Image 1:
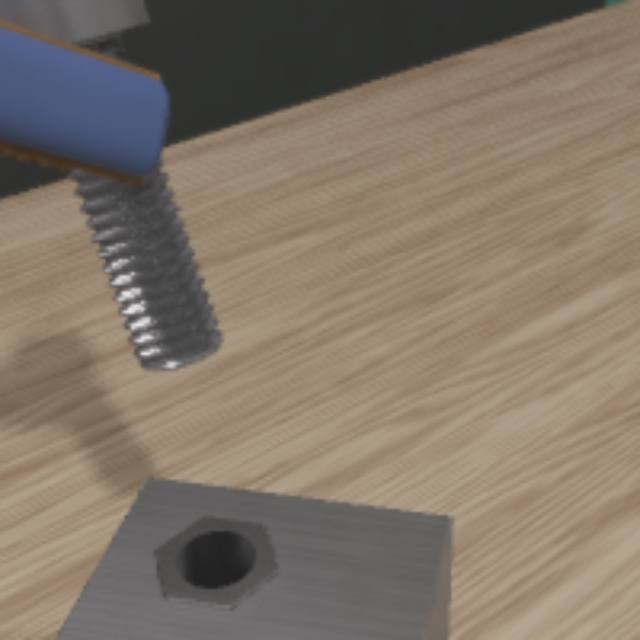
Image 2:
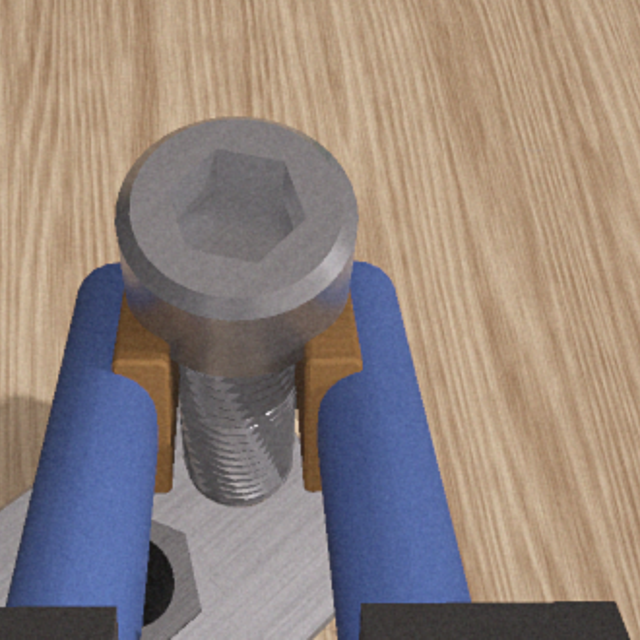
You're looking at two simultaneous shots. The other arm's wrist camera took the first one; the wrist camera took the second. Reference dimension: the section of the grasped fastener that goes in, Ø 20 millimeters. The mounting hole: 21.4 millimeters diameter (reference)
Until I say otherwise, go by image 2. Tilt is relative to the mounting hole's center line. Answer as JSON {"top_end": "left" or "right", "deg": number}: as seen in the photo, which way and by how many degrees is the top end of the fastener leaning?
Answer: {"top_end": "left", "deg": 18}
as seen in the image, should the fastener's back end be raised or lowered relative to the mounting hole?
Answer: it should be raised.
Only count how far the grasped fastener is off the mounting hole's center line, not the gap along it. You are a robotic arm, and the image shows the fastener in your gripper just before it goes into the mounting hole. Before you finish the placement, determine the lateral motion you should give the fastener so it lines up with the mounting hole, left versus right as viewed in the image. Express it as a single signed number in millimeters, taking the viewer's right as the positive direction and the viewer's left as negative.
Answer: -3 mm
